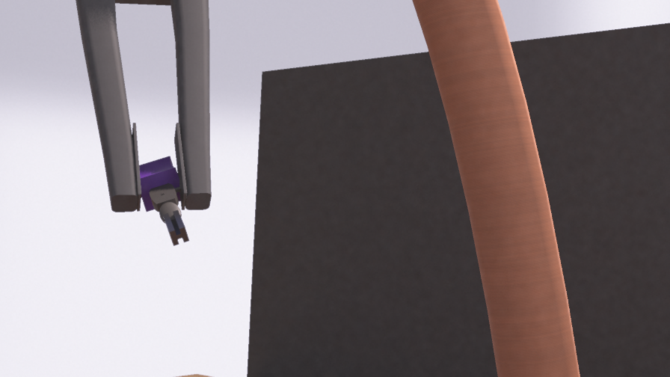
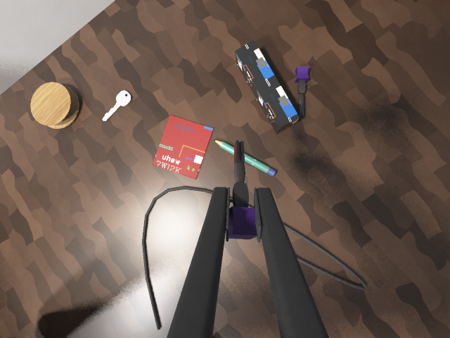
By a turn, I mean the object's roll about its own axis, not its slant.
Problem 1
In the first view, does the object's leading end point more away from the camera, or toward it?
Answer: toward

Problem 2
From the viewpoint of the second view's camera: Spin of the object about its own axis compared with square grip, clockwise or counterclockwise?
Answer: clockwise
